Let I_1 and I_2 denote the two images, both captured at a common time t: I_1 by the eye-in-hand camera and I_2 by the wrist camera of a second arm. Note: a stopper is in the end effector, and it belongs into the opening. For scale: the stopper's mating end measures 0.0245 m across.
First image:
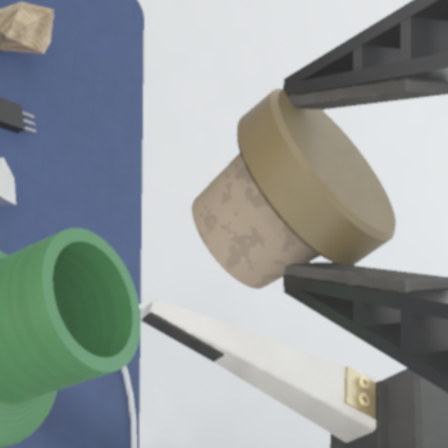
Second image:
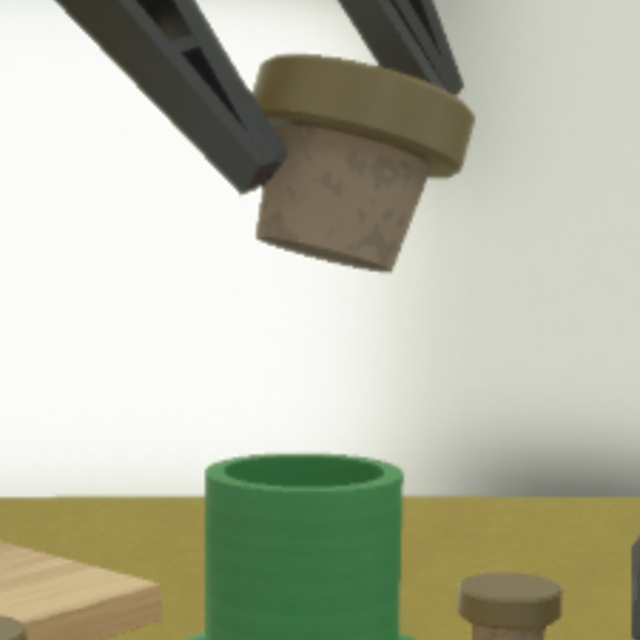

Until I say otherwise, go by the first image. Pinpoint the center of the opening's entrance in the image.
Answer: (94, 298)
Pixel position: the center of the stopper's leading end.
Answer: (231, 241)
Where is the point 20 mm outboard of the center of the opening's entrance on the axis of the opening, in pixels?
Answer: (170, 268)
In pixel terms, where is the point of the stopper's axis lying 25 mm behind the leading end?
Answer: (331, 164)
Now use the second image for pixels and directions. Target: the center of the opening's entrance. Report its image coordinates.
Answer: (304, 470)
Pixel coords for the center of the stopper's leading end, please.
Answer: (323, 254)
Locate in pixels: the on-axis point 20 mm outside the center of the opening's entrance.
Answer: (307, 342)
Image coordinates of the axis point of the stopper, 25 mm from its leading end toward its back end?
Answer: (365, 98)
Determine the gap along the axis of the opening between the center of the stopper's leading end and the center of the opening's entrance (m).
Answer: 0.0336 m
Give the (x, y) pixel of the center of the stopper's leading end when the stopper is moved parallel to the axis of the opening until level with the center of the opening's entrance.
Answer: (317, 472)
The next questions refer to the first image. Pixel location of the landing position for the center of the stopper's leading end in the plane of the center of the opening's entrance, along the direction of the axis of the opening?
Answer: (99, 292)
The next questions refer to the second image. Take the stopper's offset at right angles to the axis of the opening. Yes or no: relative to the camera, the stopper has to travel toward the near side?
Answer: No
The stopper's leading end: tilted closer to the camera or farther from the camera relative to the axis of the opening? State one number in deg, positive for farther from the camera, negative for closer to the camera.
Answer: -8.2
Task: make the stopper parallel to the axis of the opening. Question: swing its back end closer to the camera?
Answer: yes
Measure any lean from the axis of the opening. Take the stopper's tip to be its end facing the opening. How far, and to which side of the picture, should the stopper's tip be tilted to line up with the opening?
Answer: 12.4° to the right
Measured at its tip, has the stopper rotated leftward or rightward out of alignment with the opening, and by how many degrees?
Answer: Leftward, 12.4°
